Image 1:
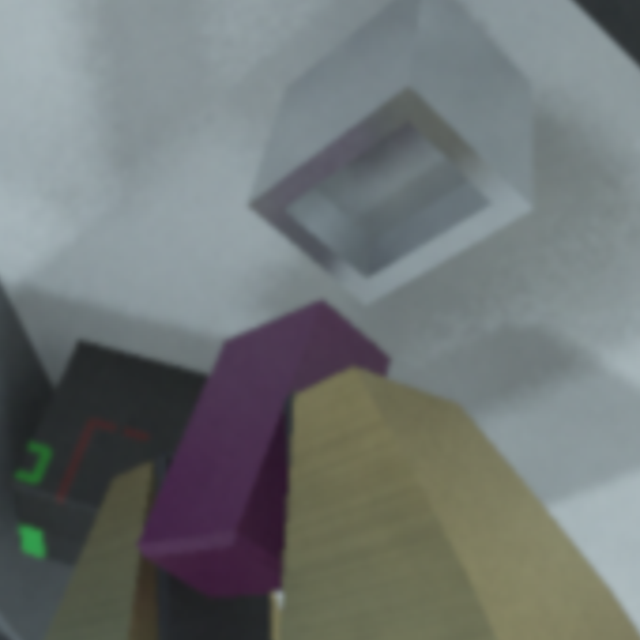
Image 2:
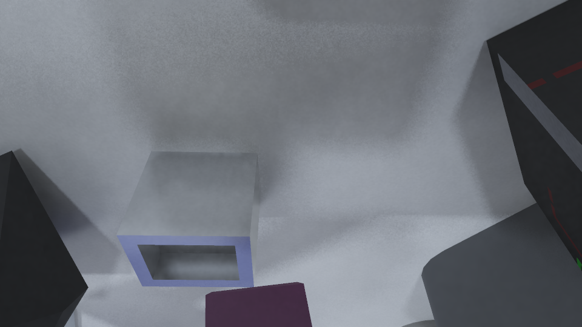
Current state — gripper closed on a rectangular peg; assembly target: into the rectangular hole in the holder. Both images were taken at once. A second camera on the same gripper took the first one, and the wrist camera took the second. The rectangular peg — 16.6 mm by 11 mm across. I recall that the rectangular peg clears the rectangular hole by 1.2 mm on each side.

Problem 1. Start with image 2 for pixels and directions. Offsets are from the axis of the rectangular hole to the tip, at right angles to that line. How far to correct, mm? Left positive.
13.1 mm

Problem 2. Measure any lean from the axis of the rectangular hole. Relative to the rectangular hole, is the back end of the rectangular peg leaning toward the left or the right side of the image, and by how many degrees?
Toward the right side, 8 degrees

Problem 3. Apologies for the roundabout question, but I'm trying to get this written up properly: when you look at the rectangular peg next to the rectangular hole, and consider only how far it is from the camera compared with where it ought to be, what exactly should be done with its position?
Move it farther from the camera
